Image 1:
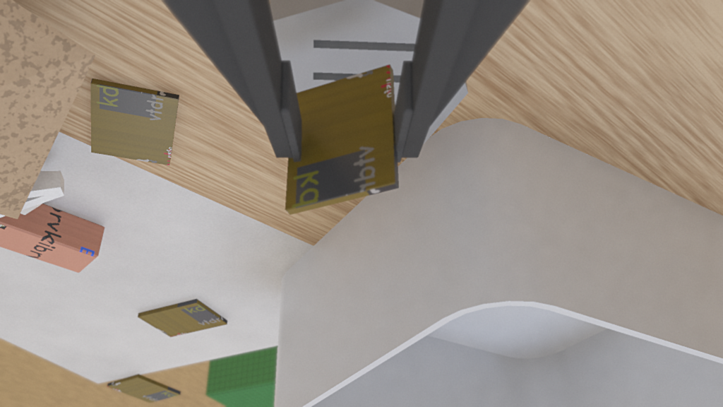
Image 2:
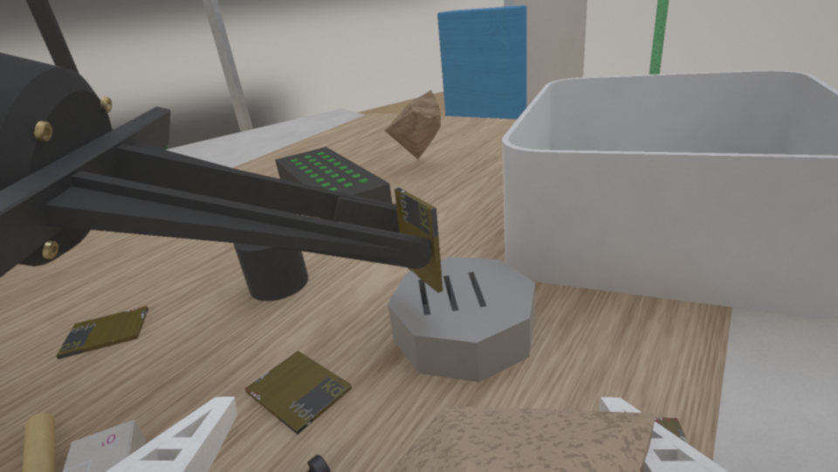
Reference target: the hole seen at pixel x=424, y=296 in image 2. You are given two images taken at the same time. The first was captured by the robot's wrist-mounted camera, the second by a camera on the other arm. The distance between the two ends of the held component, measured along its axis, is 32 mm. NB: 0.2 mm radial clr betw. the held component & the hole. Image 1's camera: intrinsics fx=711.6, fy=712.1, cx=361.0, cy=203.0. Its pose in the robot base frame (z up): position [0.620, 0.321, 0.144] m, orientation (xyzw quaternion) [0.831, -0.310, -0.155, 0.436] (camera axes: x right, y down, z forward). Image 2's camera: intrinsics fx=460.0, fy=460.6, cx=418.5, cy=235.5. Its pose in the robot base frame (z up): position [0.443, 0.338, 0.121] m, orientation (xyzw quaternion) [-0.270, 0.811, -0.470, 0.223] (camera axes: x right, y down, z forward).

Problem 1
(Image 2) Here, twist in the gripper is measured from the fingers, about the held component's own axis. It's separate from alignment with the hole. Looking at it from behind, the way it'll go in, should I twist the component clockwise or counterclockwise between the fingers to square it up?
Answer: clockwise
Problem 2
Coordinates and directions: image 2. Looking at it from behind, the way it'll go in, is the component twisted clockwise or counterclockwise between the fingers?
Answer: counterclockwise
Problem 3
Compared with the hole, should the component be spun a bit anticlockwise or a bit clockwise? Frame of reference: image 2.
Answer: clockwise
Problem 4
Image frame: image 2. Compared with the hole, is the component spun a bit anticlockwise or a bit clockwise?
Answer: anticlockwise
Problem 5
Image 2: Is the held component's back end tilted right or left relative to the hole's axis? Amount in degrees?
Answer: right, 1°
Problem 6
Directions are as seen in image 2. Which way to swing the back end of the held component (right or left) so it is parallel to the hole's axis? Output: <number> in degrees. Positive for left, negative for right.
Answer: +1
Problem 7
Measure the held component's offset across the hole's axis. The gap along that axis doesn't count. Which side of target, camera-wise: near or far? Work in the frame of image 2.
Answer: Near.
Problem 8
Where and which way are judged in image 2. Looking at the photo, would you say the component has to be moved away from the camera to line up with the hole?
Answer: Yes
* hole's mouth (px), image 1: (365, 45)
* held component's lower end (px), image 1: (341, 81)
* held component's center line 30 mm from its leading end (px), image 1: (340, 191)
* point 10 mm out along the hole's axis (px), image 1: (366, 76)
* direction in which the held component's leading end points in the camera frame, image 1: [-0.01, -0.83, 0.56]
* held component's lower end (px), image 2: (422, 277)
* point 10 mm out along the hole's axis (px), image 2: (421, 274)
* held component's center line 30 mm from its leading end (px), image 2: (414, 202)
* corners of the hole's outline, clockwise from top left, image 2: (418, 279), (424, 278), (430, 314), (424, 315)
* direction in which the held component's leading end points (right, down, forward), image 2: [0.09, 0.88, 0.46]
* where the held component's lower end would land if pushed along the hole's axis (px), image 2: (425, 304)
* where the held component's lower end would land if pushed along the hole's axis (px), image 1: (341, 45)
